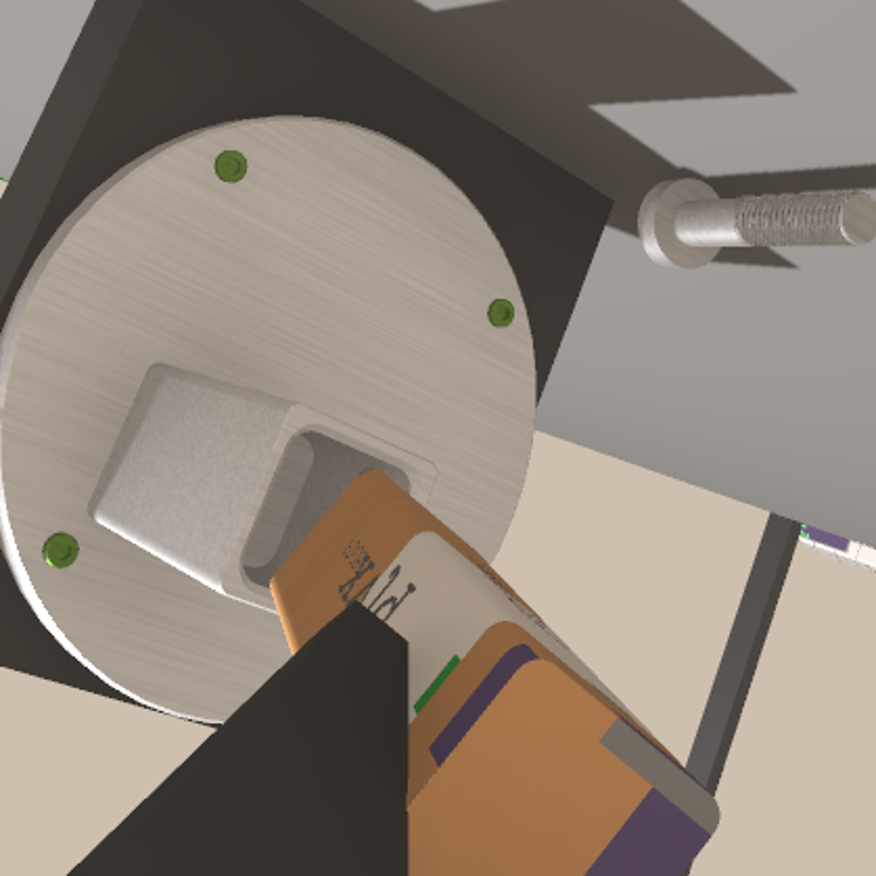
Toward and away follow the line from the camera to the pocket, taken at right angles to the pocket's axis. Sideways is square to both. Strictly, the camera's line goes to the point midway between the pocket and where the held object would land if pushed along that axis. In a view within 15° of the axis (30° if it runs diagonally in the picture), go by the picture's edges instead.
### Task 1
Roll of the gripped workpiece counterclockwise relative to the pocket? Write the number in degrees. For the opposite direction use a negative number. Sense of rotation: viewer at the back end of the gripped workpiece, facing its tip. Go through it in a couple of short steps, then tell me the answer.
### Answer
Across its tip, its midline runs from (324, 637) to (428, 510)
Matched to the pocket, that would run from (342, 648) to (411, 499)
So it's rolled about 15° clockwise
Answer: -15
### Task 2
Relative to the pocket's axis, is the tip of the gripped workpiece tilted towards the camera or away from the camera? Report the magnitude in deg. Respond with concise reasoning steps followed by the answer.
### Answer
Tip at (376, 573)
50 mm back along its center line: (465, 713)
If it were straight, that would be at (643, 695)
The difference has a component of 132.6 px towards the camera
At about 7.72 px/mm, that's 132.6 / 7.72 = 17.2 mm
Its back end leans asin(17.2 / 50) = 20° that way, so its tip points away from the camera
Answer: Away, 20 degrees
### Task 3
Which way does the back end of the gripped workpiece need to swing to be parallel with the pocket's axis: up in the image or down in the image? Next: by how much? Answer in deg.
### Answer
Up, 9 degrees
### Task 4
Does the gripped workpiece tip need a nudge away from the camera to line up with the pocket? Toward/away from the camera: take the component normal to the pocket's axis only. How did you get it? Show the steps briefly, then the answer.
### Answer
Tip at (376, 573), pocket at (334, 526)
Gap along the axis ≈ 37.4 mm
Pushed straight in, it lands at (246, 514)
Its miss has a component of 85.4 px towards the camera
Scale that way ≈ 5.57 px/mm
Offset = 85.4 / 5.57 = 15.3 mm
Answer: Yes
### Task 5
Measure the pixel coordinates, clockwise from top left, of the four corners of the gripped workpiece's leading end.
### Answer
(369, 460), (487, 560), (384, 686), (262, 587)
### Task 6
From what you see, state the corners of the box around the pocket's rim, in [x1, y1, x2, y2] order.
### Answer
[238, 424, 422, 623]
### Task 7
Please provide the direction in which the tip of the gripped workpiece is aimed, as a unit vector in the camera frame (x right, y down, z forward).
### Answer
[-0.20, -0.01, 0.98]
